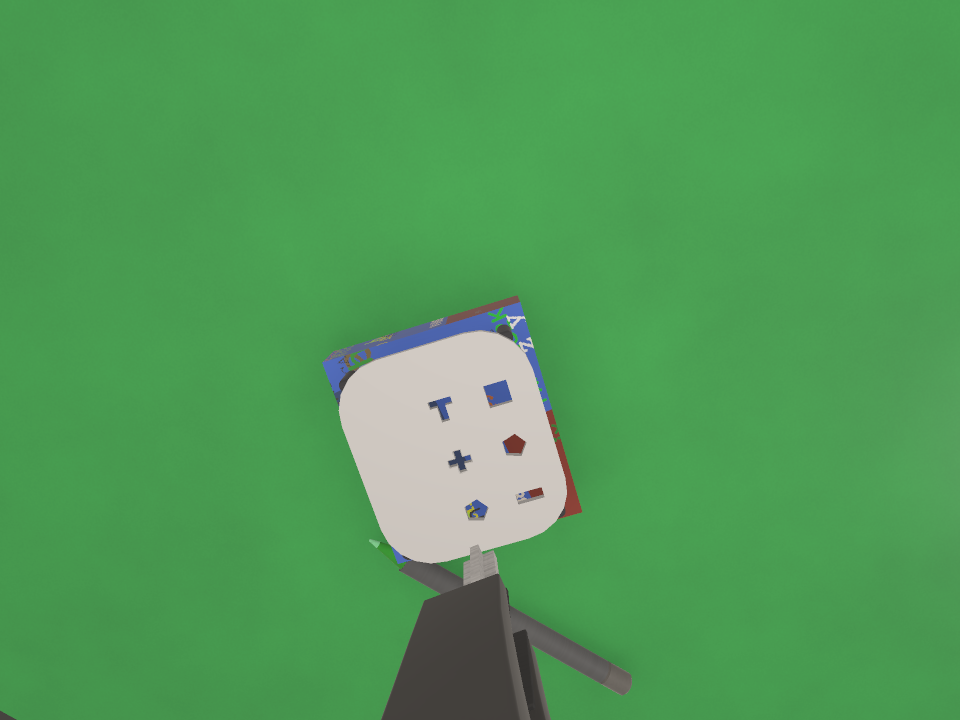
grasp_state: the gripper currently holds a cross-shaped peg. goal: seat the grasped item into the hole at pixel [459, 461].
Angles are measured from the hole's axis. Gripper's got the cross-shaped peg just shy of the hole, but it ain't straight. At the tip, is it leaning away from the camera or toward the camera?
Away
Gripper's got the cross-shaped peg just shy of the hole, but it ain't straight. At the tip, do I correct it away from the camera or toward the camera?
Toward
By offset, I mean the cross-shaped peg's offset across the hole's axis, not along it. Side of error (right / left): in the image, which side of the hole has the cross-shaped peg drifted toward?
Right
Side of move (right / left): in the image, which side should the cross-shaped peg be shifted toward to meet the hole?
Left
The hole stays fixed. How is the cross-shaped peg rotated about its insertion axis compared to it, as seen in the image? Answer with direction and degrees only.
counterclockwise 5 degrees
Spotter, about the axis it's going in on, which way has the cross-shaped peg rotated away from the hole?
Counterclockwise
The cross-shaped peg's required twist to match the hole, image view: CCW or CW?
CW
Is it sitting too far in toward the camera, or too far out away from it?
Too far in toward the camera
